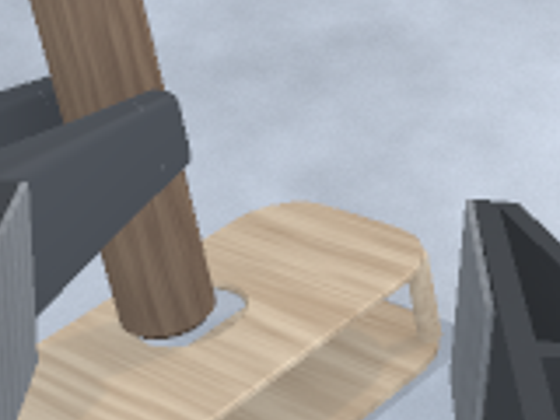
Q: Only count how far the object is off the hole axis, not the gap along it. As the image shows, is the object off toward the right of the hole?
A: No

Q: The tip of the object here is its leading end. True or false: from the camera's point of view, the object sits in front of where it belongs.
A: True
